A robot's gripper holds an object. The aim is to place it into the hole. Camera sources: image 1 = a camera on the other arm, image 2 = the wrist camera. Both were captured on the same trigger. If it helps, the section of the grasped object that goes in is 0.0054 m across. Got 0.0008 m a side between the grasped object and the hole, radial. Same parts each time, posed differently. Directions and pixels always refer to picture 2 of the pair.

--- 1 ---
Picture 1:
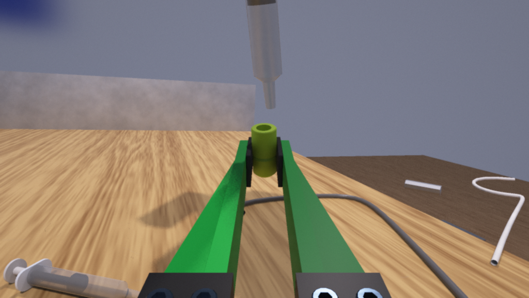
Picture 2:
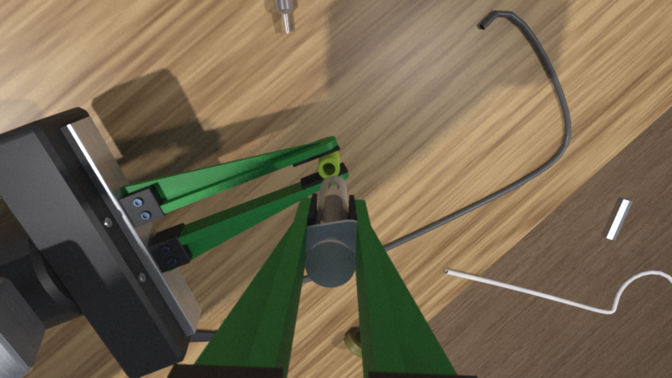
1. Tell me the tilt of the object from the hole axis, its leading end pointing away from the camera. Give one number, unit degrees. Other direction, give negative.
4
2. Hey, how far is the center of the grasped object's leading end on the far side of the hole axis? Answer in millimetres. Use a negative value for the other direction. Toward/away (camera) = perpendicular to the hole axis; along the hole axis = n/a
3
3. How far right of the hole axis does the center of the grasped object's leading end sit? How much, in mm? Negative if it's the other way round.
3
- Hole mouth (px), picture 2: (328,169)
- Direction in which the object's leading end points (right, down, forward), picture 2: [0.01, -0.29, 0.96]

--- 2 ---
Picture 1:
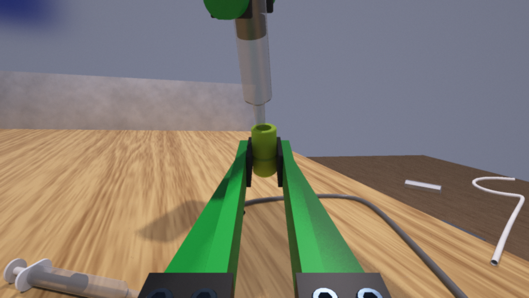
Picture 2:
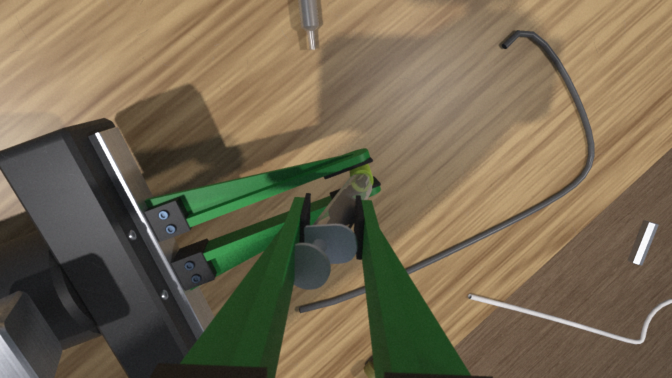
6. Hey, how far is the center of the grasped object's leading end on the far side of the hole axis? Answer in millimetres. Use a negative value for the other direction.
-2
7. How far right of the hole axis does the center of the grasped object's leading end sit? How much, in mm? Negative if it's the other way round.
2
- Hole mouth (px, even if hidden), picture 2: (361,181)
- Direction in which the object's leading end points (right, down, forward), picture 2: [0.25, -0.31, 0.92]

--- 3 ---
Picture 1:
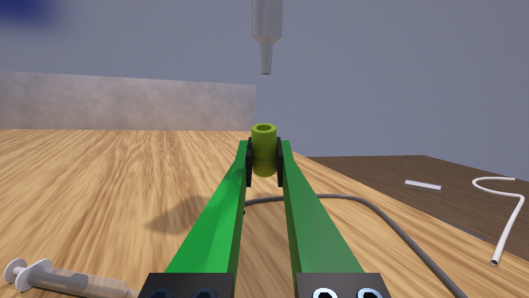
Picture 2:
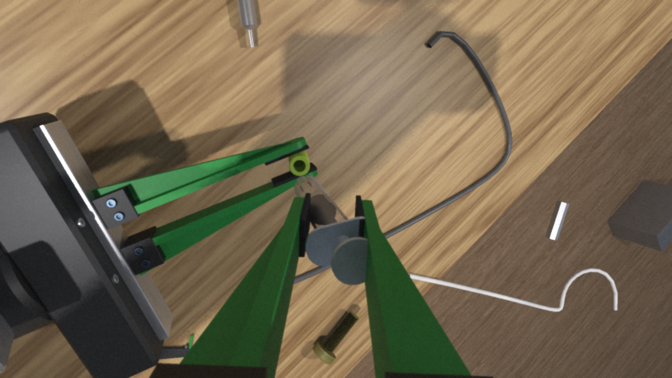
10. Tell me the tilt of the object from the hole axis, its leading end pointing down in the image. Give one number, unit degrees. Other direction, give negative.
0
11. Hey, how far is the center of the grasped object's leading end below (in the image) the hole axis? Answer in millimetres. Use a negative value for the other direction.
1
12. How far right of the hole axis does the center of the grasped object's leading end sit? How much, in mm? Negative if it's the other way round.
0
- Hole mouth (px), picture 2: (299,166)
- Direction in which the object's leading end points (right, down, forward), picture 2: [-0.25, -0.28, 0.93]

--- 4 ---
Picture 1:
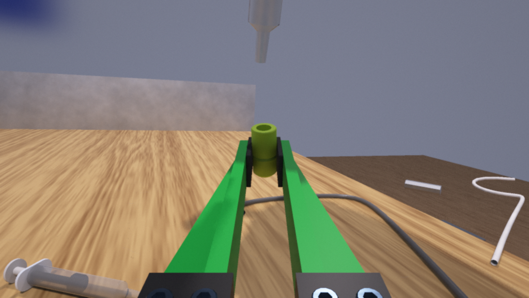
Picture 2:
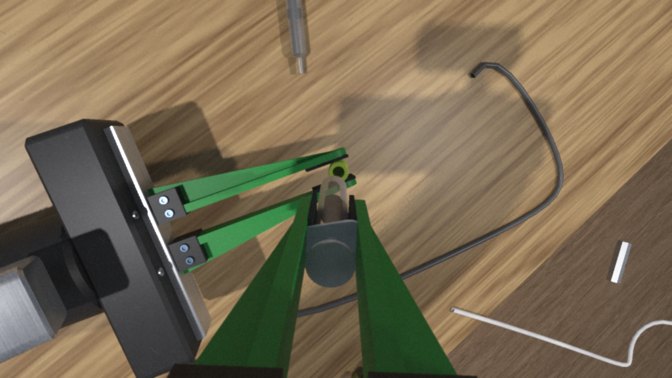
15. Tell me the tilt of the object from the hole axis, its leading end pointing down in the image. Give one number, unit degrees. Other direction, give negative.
-7
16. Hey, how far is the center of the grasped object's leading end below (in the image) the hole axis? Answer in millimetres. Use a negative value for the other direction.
0
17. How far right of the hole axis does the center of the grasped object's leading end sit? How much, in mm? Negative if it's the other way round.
-2
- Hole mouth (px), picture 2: (338,172)
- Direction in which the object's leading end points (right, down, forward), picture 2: [0.01, -0.29, 0.96]

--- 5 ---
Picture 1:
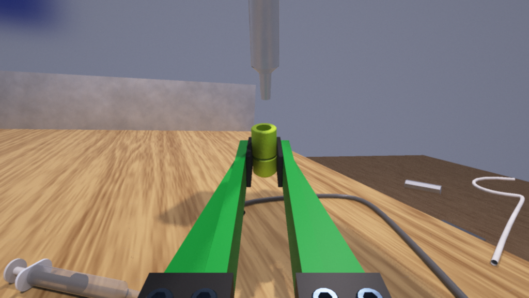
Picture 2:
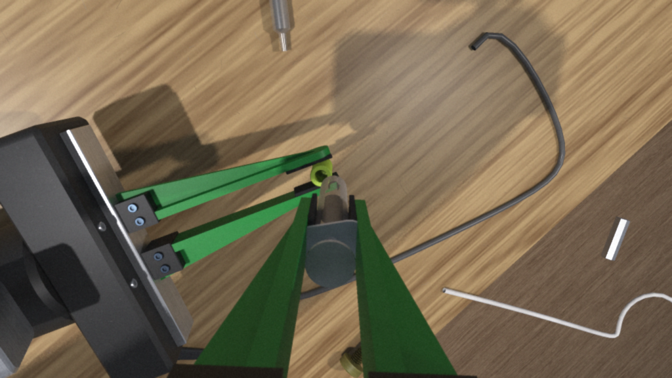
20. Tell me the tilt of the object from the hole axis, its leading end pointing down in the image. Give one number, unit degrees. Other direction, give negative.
0
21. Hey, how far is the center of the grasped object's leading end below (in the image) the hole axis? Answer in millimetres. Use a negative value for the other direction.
-1
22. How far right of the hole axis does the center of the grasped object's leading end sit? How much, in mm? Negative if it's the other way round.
7
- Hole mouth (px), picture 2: (320,176)
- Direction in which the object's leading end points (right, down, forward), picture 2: [0.01, -0.29, 0.96]

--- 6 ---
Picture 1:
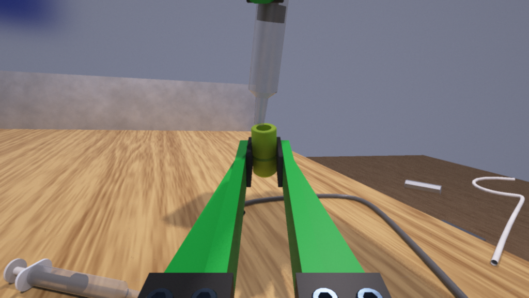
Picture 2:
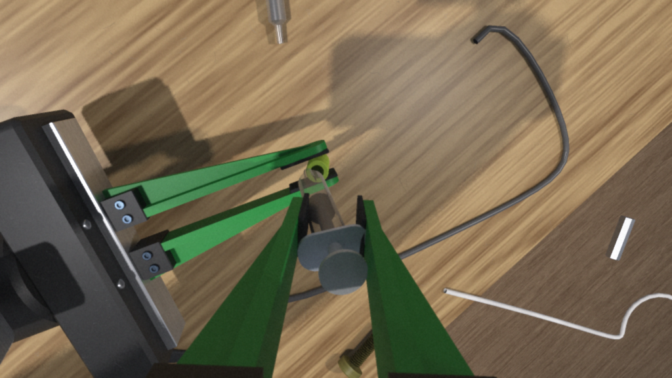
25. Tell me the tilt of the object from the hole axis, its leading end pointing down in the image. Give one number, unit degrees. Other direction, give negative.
-5
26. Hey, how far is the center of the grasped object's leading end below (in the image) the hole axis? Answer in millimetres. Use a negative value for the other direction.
-1
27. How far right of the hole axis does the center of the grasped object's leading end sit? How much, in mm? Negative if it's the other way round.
-4
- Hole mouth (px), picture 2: (317,171)
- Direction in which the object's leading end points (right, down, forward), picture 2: [-0.18, -0.36, 0.92]
